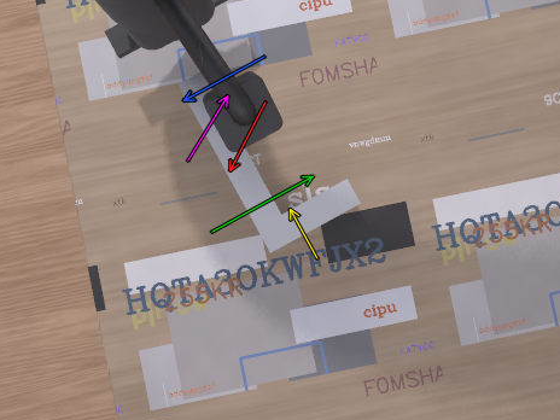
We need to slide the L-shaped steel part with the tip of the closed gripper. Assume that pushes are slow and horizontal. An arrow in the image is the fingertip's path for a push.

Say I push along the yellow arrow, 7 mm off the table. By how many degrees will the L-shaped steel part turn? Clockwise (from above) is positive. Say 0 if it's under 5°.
0
